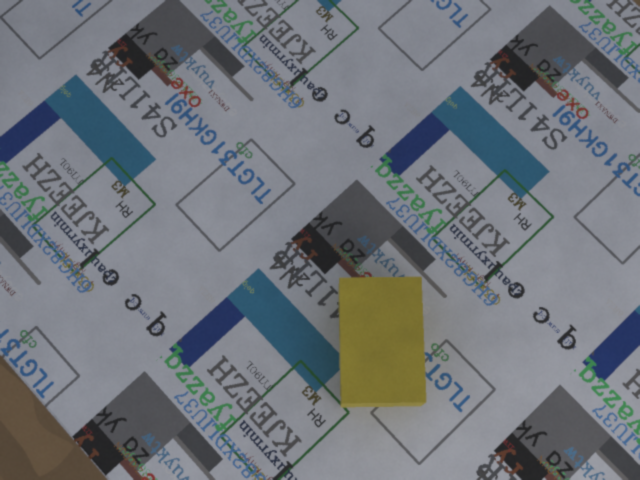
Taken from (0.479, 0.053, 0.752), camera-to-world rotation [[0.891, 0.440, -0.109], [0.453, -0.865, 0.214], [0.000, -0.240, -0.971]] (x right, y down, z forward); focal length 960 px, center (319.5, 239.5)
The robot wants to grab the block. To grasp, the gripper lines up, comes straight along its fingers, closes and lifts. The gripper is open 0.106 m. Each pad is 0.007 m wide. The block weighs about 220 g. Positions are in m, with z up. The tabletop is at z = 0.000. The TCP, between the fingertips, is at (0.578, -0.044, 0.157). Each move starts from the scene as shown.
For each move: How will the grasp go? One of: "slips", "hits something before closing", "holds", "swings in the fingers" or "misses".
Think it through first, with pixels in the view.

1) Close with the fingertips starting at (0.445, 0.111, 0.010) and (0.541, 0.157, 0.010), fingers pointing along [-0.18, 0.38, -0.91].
Open fingertips: (314, 386) and (452, 390)
Their height above the table: 0.010 m
Way in: clear.
The fingers overlap it by 0.034 m from their tips.
Width at the pads: 0.062 m
Once gripped, the pads press on it head-on.
Weight: about 220 g
Center of mass: (380, 342)
The pads can hold that.
Answer: holds

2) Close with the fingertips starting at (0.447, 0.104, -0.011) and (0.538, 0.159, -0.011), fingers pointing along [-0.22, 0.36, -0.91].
Open fingertips: (312, 398) and (446, 389)
Their height above the table: -0.011 m
Way in: a finger hits the table at (311, 408).
Answer: hits something before closing

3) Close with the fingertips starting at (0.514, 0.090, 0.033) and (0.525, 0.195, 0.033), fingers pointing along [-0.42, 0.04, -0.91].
Open fingertips: (385, 453) and (459, 332)
Their height above the table: 0.033 m
Way in: clear.
The fingers overlap it by 0.010 m from their tips.
They meet a corner or a slope.
That's too steep for friction to hold.
Answer: slips

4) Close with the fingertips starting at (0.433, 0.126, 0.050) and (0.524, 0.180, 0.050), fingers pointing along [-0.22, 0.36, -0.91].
Open fingertips: (308, 356) and (452, 346)
Their height above the table: 0.050 m
Way in: clear.
Between the pads: nothing. They close 0.008 m short of it.
Answer: misses

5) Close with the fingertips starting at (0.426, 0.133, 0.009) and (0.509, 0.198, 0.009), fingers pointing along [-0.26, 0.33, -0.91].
Open fingertips: (305, 350) and (438, 324)
Their height above the table: 0.009 m
Way in: clear.
The fingers overlap it by 0.037 m from their tips.
Width at the pads: 0.065 m
Once gripped, the pads press on it about 10° from head-on.
Weight: about 220 g
Center of mass: (380, 342)
The pads can hold that.
Answer: holds

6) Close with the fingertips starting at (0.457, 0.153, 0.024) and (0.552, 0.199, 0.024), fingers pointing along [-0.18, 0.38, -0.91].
Open fingertips: (353, 342) and (492, 346)
Their height above the table: 0.024 m
Way in: a finger hits the block at (352, 354).
Answer: hits something before closing

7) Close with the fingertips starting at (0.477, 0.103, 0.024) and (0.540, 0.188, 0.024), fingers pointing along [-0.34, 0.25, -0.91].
Open fingertips: (347, 415) and (471, 351)
Their height above the table: 0.024 m
Way in: clear.
The fingers overlap it by 0.021 m from their tips.
They meet a corner or a slope.
That's too steep for friction to hold.
Answer: slips

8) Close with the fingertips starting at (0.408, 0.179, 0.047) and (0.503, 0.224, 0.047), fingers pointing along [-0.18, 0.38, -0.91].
Open fingertips: (310, 278) and (452, 282)
Their height above the table: 0.047 m
Way in: clear.
Between the pads: nothing. They close 0.005 m short of it.
Answer: misses
